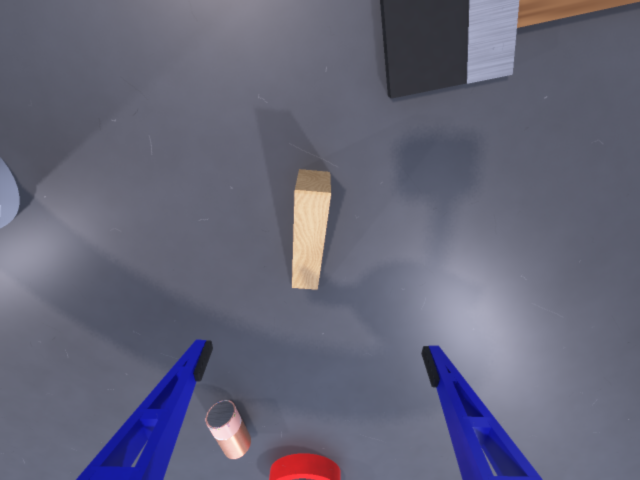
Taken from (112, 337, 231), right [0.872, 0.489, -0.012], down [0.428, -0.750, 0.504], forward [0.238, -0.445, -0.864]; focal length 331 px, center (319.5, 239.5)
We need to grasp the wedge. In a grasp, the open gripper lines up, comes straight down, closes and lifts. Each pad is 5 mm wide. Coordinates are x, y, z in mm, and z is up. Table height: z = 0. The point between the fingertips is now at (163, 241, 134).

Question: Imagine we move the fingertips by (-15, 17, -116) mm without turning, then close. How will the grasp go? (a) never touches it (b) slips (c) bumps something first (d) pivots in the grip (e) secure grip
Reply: e

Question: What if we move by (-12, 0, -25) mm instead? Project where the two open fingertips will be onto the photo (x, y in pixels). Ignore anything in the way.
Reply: (203, 294) and (388, 299)
